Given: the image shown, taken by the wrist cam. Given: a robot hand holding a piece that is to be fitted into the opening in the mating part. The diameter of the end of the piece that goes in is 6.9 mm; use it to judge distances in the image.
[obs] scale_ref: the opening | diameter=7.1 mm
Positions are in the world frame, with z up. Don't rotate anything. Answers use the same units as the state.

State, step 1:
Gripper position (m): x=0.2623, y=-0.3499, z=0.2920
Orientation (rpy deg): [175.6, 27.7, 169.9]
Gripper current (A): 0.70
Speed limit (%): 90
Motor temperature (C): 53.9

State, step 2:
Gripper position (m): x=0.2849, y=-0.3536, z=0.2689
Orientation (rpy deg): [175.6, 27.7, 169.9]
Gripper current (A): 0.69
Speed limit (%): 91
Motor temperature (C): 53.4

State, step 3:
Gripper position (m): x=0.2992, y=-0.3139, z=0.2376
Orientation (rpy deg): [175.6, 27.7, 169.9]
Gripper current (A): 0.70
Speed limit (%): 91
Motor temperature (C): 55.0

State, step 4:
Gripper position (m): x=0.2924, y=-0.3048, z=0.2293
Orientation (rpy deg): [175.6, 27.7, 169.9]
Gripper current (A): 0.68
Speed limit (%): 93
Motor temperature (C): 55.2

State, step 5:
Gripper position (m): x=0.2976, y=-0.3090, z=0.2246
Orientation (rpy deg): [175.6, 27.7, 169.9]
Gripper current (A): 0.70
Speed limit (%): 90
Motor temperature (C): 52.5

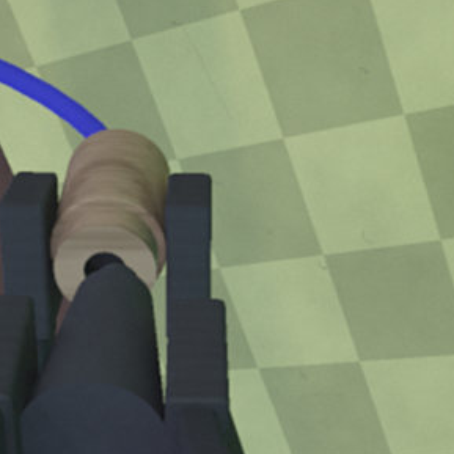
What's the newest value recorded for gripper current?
0.70 A
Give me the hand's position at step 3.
x=0.2992, y=-0.3139, z=0.2376
